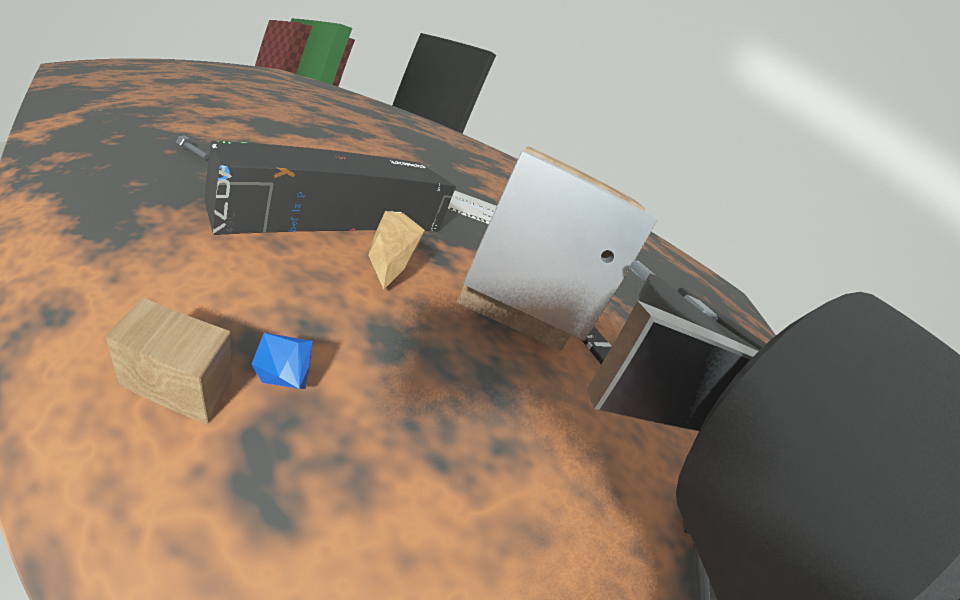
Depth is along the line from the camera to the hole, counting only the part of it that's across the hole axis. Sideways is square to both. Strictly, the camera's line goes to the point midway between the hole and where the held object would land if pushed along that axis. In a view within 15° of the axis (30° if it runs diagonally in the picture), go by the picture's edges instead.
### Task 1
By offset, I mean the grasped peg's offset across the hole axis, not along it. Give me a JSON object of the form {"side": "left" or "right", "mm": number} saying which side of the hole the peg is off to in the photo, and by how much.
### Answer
{"side": "right", "mm": 8.9}

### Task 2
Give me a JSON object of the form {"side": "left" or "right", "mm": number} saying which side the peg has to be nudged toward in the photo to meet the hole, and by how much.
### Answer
{"side": "left", "mm": 8.9}

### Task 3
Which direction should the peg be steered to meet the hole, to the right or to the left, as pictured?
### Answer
It should be steered to the left.

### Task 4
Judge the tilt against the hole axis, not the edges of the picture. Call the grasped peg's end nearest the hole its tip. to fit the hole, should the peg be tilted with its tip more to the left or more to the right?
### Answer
right

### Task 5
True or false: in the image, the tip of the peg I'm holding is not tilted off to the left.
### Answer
False

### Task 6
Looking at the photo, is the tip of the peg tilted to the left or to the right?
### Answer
To the left.
